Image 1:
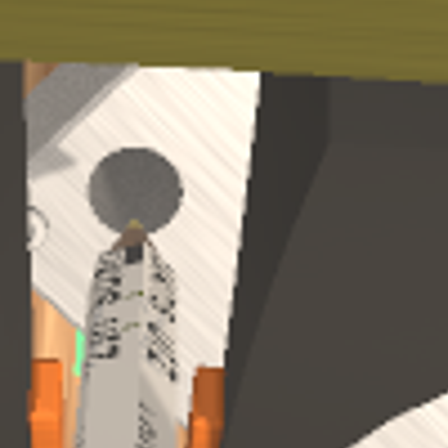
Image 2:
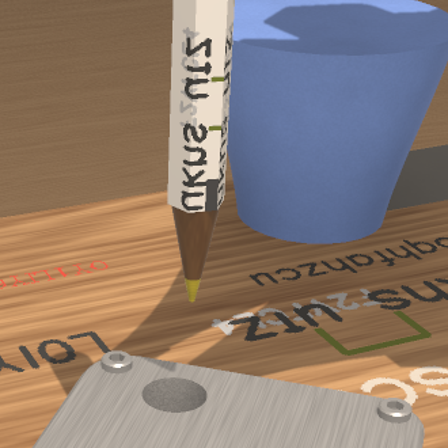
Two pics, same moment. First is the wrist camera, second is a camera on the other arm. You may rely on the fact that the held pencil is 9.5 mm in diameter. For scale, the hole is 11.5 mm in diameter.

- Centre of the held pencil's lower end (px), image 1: (134, 223)
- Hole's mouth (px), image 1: (135, 191)
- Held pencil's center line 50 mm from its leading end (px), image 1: (126, 416)
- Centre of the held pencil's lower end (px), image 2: (191, 300)
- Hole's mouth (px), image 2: (174, 394)
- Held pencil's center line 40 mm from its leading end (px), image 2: (201, 68)
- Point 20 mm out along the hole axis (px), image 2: (178, 293)
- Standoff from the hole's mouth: 18.2 mm
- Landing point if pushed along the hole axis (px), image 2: (188, 391)
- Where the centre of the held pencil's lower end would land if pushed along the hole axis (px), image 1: (137, 171)

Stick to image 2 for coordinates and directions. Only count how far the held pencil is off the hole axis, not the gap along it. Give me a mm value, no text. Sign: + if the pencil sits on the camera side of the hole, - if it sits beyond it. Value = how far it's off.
-1.1

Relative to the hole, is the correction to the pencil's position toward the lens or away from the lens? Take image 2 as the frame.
Toward the lens

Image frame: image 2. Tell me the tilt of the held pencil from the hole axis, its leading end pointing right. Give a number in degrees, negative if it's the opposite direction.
0

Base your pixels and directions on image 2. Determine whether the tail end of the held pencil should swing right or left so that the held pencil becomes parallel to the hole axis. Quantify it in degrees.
0°

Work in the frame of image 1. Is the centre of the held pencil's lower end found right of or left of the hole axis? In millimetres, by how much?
Right, 0.1 mm

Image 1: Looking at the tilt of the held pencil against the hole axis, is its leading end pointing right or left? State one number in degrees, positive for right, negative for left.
0
